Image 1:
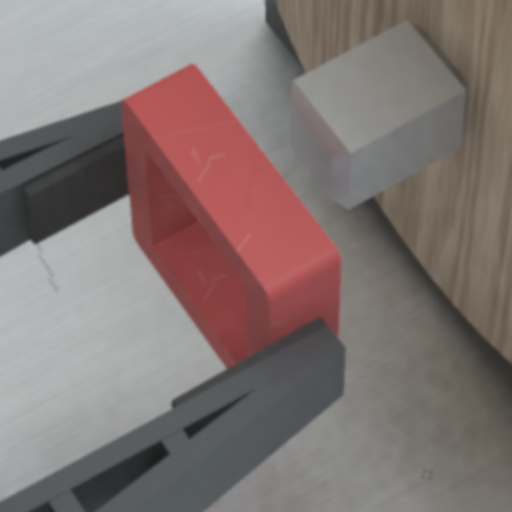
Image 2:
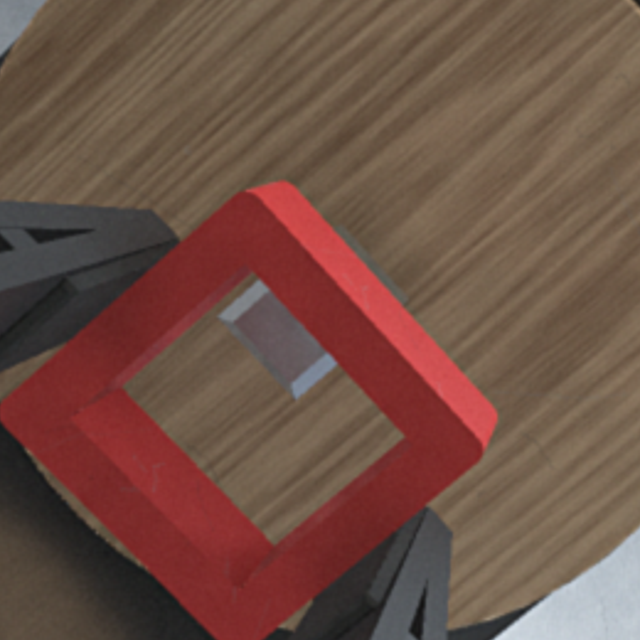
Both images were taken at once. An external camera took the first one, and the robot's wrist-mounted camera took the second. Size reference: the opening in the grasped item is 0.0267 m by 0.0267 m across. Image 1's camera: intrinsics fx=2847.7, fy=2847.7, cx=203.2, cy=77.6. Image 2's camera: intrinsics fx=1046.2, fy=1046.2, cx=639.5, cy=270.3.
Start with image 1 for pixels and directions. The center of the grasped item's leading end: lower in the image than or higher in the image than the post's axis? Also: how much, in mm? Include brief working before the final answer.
Leading end at (266, 227), post at (309, 151)
Gap along the axis ≈ 11.3 mm
Pushed straight on, it lands at (331, 191)
Its miss has a component of 45.4 px toward the bottom of the picture
Scale that way ≈ 6.89 px/mm
Offset = 45.4 / 6.89 = 6.6 mm
Answer: 6.6 mm lower
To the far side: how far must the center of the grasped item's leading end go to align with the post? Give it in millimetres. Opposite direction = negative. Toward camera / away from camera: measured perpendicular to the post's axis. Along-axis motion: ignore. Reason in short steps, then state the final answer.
Image 1: leading end at (266, 227), post at (309, 151)
Image 2: leading end at (277, 399), post at (292, 326)
Let g be the gap along the axis, d the offset away from image 1's camera, and s the offset downward in image 1
s ≈ 6.6 mm
In image 1 it looks 10.7 mm out along the axis: 0.95 g + 0.3 d = 10.7
In image 2 it looks 6.5 mm out along the axis: 0.38 g + 0.85 d + 0.36 s = 6.5
Solving: g = 11.3 mm, d = -0.2 mm
Answer: 0.2
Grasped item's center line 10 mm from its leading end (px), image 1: (207, 259)
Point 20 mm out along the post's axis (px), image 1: (192, 214)
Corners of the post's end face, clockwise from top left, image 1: (289, 103), (331, 157), (330, 198), (289, 145)
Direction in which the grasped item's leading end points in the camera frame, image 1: [0.85, -0.45, 0.28]
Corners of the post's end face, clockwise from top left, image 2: (232, 322), (293, 268), (352, 331), (291, 384)
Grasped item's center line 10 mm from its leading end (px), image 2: (247, 426)
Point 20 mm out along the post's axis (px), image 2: (234, 368)
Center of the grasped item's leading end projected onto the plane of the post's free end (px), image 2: (307, 374)
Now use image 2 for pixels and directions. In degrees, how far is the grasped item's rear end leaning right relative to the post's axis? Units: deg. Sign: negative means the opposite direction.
0
